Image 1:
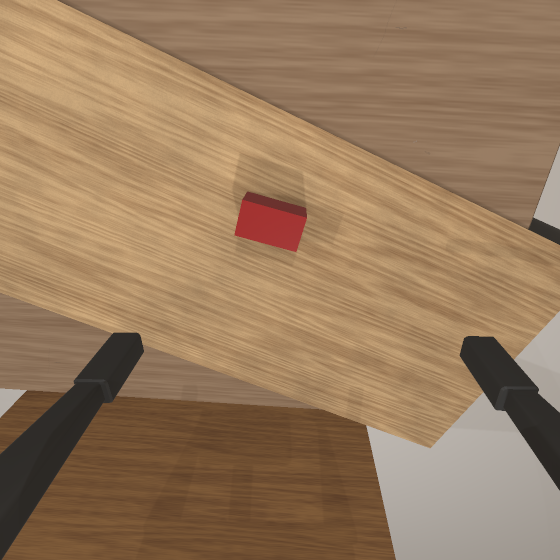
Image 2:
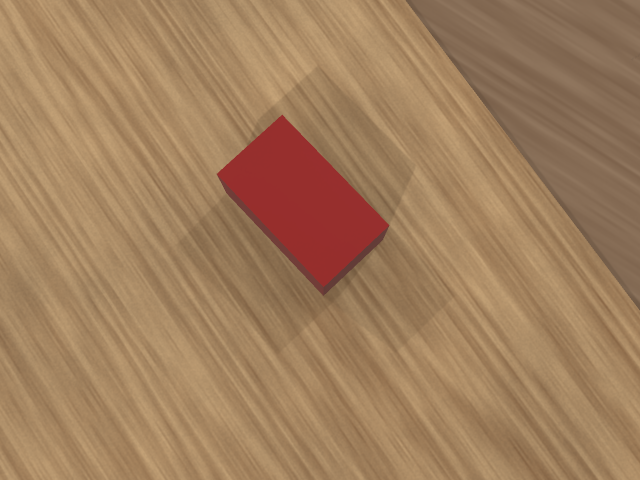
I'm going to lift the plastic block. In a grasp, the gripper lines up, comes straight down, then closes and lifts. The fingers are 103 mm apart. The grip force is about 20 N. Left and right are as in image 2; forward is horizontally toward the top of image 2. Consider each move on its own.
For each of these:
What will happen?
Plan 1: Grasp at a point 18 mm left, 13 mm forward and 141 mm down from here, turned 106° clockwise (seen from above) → It's held firmly, and lifts cleanly.
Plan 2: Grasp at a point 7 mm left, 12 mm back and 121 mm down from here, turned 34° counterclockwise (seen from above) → The fingers miss it, and close on air.
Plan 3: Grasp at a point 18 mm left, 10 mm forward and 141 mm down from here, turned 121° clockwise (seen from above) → It's held firmly, and lifts cleanly.
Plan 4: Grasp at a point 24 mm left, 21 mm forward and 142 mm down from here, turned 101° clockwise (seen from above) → It's held firmly, and lifts cleanly.
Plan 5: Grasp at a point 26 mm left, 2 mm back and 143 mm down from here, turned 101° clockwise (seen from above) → It's held firmly, and lifts cleanly.
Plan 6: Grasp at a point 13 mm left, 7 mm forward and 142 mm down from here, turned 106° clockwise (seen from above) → It's held firmly, and lifts cleanly.
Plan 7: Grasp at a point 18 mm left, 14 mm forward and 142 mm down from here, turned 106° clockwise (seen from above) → It's held firmly, and lifts cleanly.
